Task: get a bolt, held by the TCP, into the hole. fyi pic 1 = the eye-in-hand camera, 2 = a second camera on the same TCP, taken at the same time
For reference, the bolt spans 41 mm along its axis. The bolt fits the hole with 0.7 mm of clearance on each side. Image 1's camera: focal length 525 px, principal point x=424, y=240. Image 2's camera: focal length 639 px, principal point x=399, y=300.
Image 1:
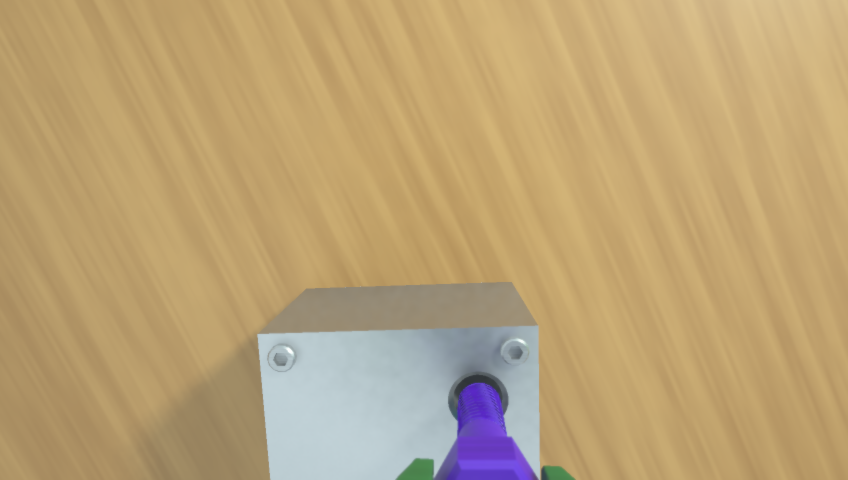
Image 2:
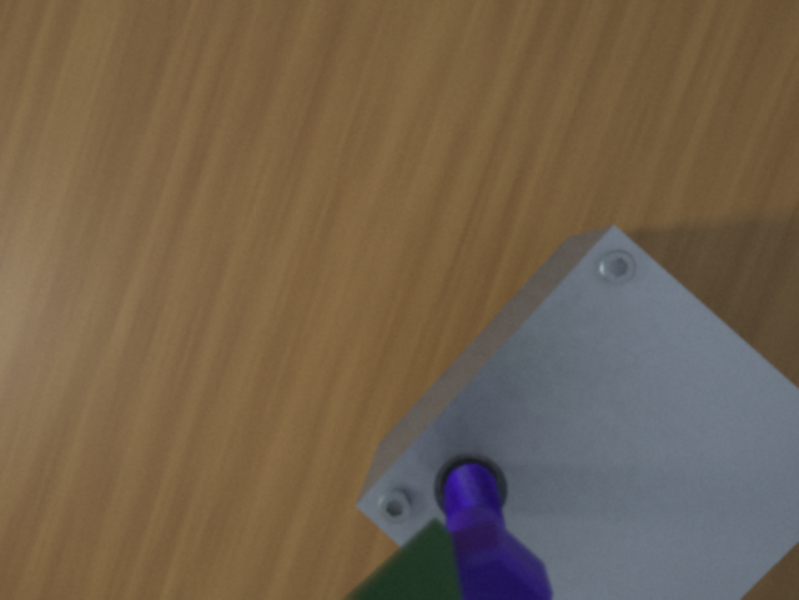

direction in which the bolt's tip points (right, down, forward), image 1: [0.07, -0.10, 0.99]

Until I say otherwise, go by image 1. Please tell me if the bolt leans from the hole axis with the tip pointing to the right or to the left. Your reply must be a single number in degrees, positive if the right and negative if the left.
2

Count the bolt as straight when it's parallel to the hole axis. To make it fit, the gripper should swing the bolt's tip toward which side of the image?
Left
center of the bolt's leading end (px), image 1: x=479, y=402
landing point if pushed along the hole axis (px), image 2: x=471, y=487
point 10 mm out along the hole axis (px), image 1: x=481, y=421
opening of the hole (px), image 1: x=478, y=400
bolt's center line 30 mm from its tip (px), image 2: x=480, y=571
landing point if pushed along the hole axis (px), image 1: x=479, y=401
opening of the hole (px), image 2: x=470, y=489

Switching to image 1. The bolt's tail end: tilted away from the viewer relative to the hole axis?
no

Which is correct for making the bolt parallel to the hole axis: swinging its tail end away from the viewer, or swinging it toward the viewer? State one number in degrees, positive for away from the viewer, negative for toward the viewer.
3
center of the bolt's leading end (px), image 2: x=471, y=488
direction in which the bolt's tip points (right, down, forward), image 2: [0.07, -0.10, 0.99]
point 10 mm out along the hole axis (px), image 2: x=472, y=509
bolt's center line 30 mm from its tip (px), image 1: x=485, y=473
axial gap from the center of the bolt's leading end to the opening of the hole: 0.4 mm
